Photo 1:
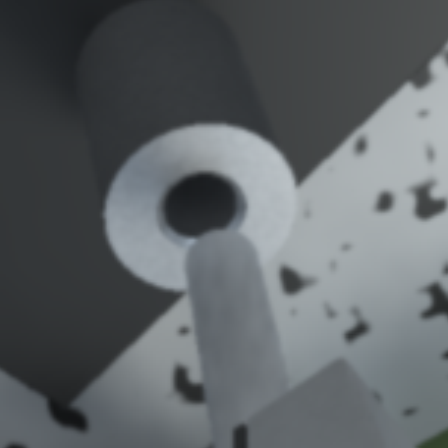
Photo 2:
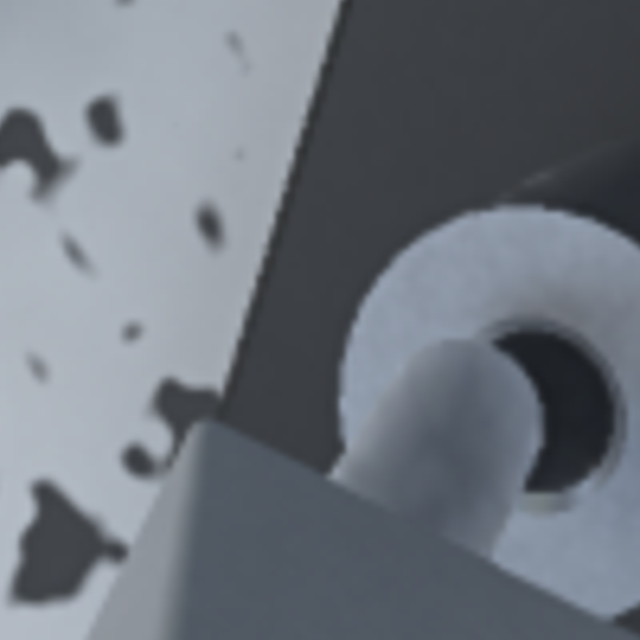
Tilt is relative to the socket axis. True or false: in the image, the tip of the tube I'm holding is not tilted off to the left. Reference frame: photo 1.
True
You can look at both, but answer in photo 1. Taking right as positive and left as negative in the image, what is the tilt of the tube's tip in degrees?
3°
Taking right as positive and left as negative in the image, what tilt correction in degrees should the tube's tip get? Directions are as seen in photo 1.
-3°
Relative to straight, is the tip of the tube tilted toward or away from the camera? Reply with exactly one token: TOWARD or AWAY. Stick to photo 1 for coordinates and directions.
AWAY
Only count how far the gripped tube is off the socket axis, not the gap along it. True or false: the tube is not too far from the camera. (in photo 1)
False
